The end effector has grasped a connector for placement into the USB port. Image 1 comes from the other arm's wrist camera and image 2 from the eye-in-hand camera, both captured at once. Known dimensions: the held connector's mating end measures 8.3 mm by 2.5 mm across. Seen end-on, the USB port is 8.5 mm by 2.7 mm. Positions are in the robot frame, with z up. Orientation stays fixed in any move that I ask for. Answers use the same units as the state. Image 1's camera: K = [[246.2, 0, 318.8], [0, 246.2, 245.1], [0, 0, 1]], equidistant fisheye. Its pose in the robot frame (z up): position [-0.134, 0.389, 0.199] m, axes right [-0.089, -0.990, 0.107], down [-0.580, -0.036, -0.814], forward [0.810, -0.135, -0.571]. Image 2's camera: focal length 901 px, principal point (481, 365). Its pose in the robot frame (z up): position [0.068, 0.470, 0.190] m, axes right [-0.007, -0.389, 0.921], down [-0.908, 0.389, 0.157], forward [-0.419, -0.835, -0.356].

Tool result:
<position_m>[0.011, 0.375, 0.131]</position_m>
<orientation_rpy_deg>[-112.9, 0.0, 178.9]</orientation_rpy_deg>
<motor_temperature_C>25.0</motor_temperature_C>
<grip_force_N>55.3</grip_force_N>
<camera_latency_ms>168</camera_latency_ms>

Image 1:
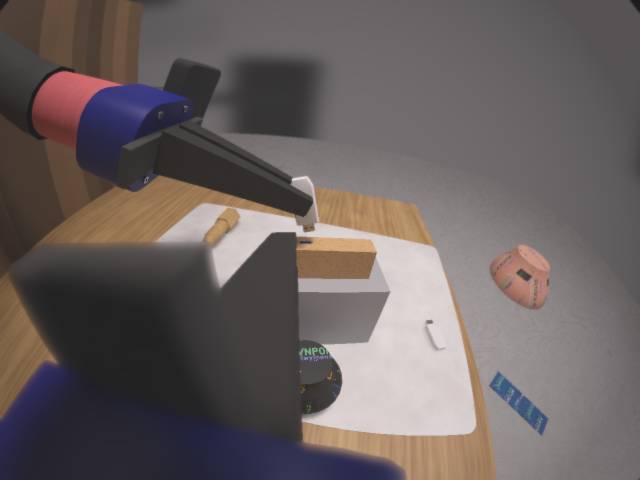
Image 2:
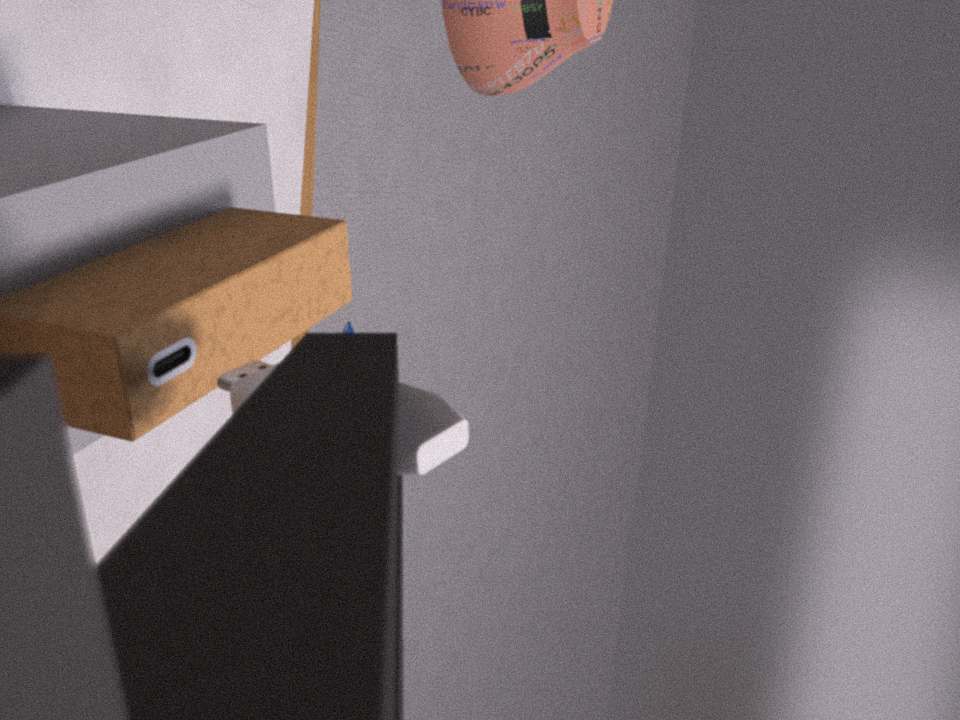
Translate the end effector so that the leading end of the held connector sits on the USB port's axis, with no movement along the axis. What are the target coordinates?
[0.012, 0.377, 0.131]
